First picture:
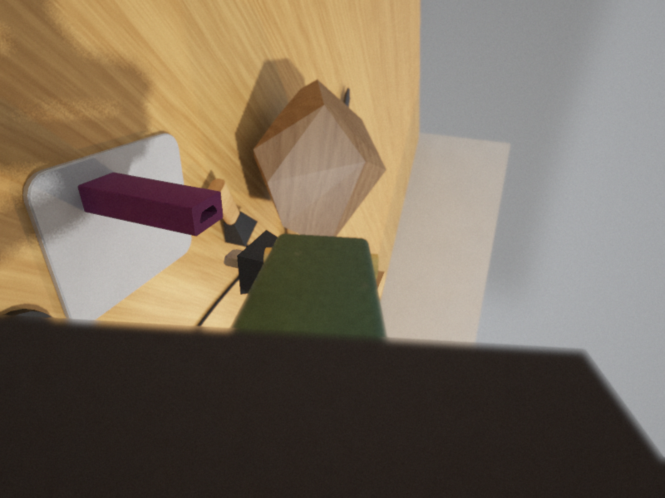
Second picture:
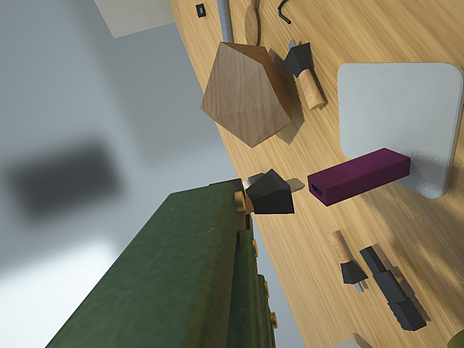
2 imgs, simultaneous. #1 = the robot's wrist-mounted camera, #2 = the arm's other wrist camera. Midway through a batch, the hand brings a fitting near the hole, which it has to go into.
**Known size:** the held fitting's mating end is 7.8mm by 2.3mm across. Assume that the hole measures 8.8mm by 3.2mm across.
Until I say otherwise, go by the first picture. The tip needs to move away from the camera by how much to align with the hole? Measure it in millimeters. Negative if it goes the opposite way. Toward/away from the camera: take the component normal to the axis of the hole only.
-1.1

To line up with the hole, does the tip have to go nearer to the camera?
Yes

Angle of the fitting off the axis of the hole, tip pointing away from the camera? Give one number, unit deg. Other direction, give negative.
0

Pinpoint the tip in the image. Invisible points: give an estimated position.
[229, 255]

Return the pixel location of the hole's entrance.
[208, 213]

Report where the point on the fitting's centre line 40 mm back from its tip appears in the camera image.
[360, 285]

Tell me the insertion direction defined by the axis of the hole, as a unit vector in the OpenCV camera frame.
[-0.95, -0.20, 0.26]

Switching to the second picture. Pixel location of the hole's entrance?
[316, 190]

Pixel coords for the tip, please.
[301, 183]

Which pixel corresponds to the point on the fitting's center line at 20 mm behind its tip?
[254, 200]

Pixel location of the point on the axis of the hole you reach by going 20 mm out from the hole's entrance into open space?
[275, 206]

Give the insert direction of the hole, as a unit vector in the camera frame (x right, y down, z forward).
[0.94, -0.33, 0.11]

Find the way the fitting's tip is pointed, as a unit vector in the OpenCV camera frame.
[0.94, -0.33, 0.11]

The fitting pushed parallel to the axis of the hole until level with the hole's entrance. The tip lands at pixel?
[321, 175]

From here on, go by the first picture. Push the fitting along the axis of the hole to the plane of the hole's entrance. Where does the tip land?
[202, 249]
